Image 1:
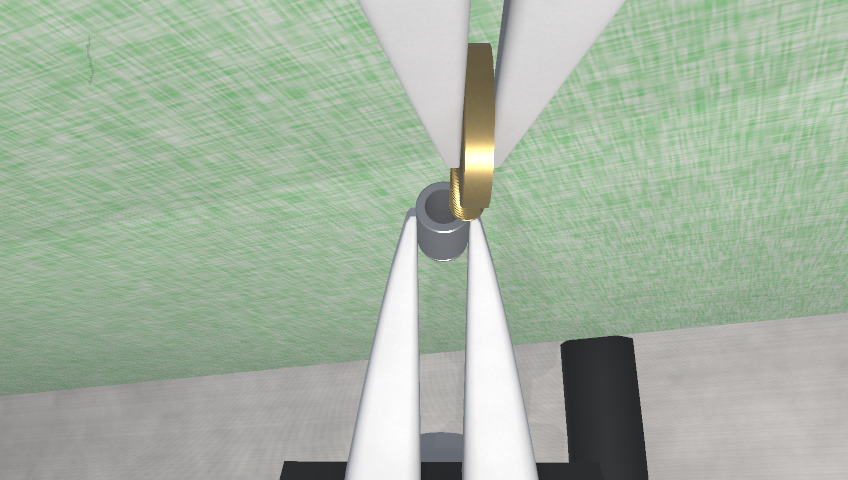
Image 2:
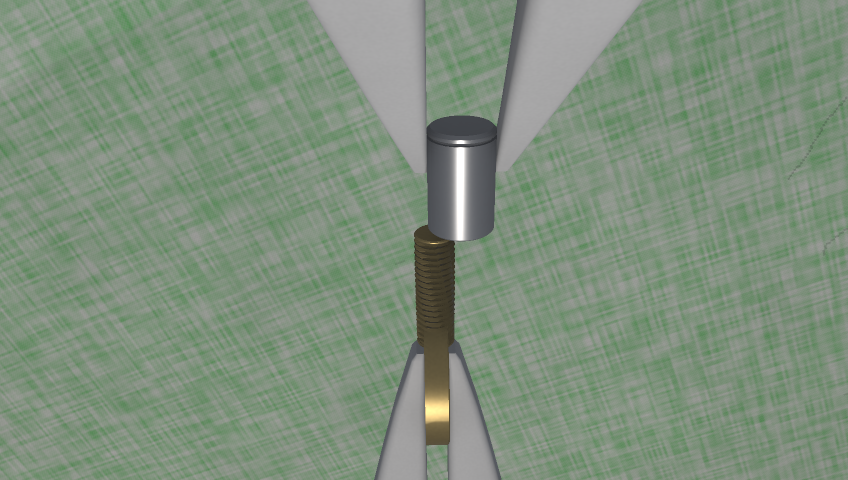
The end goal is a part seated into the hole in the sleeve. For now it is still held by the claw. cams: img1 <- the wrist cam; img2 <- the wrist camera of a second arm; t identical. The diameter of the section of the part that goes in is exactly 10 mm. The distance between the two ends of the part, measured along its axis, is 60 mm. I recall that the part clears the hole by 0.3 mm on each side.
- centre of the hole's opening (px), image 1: (443, 206)
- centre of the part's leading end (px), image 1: (466, 205)
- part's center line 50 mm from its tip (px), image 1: (476, 110)
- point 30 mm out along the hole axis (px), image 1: (444, 155)
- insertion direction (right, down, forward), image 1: [0.01, 0.36, 0.93]
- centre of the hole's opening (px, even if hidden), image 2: (461, 226)
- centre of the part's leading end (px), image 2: (434, 232)
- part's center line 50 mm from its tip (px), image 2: (436, 397)
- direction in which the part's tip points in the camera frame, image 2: [-0.02, -0.88, -0.47]
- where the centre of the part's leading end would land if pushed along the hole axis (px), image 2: (434, 228)
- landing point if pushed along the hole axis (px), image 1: (466, 207)
